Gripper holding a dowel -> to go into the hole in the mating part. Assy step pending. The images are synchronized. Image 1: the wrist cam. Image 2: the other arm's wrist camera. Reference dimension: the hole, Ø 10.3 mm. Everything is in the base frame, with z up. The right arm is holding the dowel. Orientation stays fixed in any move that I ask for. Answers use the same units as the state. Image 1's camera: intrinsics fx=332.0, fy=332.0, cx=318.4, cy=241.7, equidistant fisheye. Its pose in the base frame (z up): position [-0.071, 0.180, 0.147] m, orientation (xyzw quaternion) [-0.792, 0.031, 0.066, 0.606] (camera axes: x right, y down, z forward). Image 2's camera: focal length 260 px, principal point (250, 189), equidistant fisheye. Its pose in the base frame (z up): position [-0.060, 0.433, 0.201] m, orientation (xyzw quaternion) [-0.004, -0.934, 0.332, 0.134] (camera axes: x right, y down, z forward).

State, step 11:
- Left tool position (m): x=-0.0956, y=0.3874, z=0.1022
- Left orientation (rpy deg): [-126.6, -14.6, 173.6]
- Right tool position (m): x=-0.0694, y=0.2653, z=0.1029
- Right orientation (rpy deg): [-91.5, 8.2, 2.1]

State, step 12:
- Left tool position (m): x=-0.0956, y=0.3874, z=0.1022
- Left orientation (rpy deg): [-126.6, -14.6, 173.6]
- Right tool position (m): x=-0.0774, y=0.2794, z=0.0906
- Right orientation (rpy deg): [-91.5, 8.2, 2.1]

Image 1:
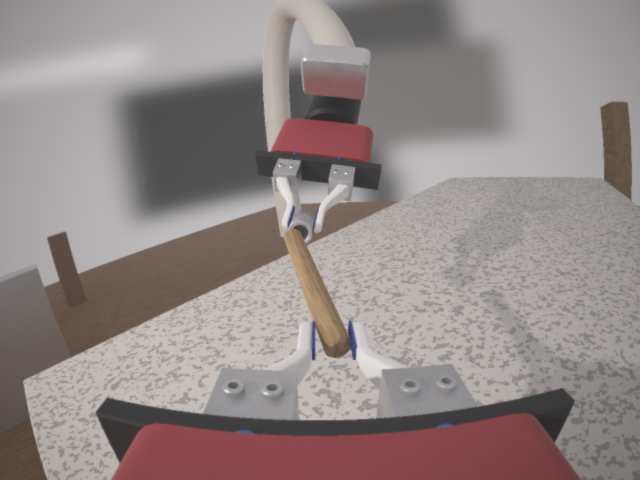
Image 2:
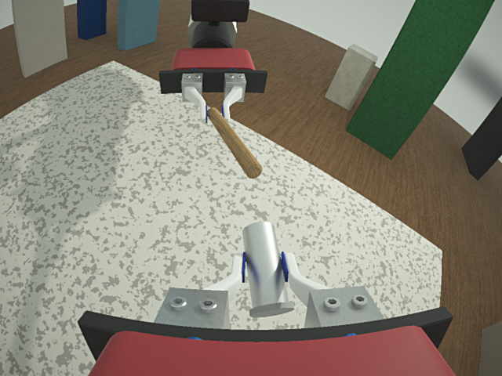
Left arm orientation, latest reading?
[-126.6, -14.6, 173.6]
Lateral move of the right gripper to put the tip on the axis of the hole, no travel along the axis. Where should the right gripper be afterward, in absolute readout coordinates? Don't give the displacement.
x=-0.0759, y=0.2793, z=0.0852
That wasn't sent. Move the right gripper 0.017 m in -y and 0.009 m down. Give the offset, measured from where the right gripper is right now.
x=0.0000, y=-0.0170, z=-0.0090
